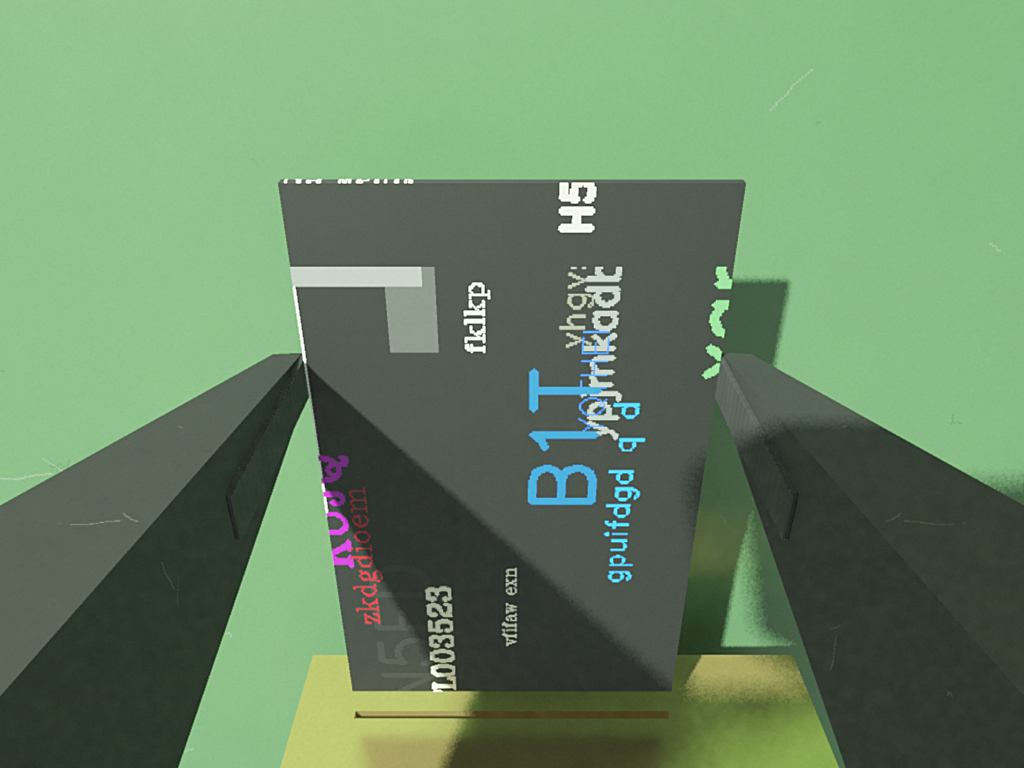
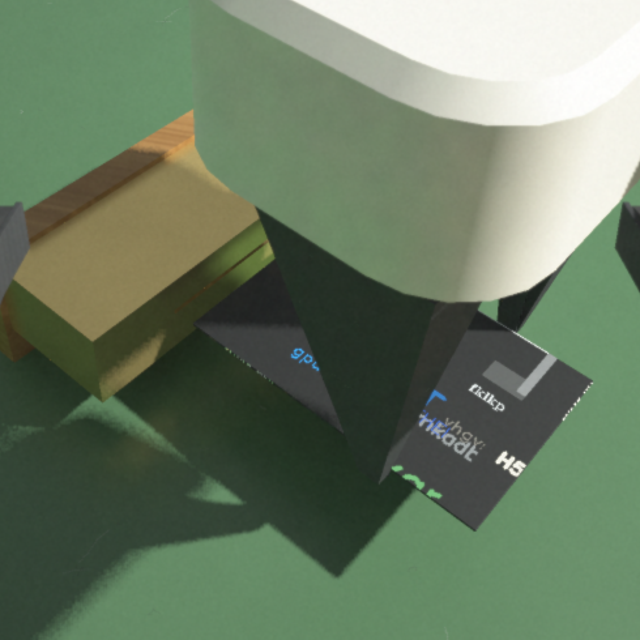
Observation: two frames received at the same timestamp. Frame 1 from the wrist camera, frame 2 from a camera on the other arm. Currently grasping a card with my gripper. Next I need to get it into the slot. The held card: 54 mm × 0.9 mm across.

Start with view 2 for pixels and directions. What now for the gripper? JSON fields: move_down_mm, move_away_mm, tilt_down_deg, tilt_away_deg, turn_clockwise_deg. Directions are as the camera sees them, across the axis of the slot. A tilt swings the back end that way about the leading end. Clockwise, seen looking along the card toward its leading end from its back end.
{"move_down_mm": 0.0, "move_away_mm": 0.0, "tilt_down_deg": 0, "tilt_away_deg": 0, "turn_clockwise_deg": 0}
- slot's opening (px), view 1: (512, 714)
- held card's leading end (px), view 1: (511, 690)
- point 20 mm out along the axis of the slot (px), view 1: (512, 631)
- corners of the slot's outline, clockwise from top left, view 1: (360, 710), (663, 710), (665, 718), (358, 718)
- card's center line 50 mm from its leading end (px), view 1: (511, 442)
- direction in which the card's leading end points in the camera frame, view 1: [0.00, 0.88, 0.48]
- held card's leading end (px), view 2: (263, 267)
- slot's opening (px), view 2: (247, 256)
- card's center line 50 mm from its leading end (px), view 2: (413, 367)
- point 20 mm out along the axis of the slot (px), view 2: (303, 293)
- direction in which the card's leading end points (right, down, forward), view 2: [-0.77, -0.49, 0.41]
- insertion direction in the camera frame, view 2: [-0.77, -0.49, 0.41]
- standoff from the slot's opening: 6.1 mm
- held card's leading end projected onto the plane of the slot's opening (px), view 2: (247, 256)
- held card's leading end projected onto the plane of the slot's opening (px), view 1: (511, 714)

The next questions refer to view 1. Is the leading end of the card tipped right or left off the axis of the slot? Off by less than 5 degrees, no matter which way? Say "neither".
neither
